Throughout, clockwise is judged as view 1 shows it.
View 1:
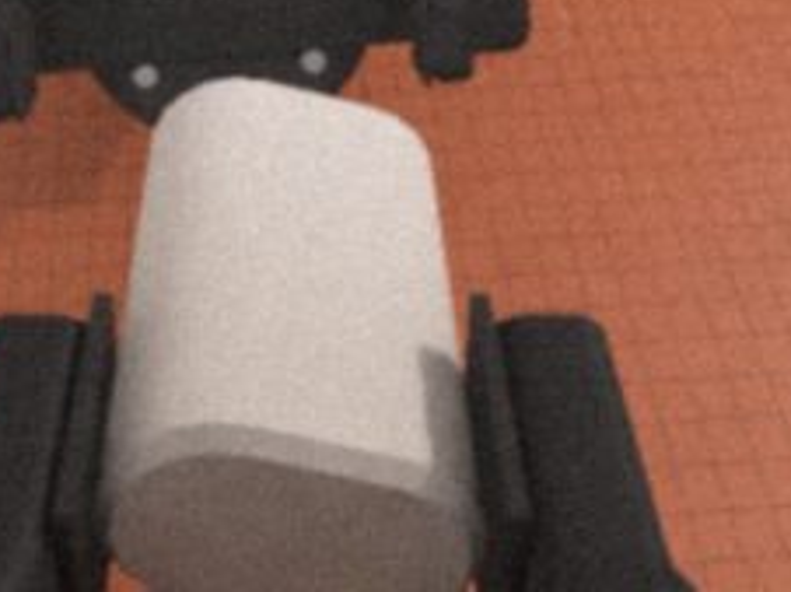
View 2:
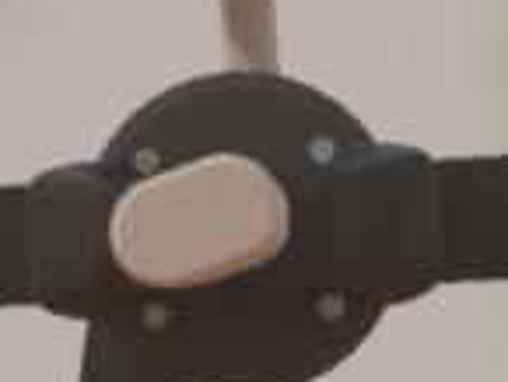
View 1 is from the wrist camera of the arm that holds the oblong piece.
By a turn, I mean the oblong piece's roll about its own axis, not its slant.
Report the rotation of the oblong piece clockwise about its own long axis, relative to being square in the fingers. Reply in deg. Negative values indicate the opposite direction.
16
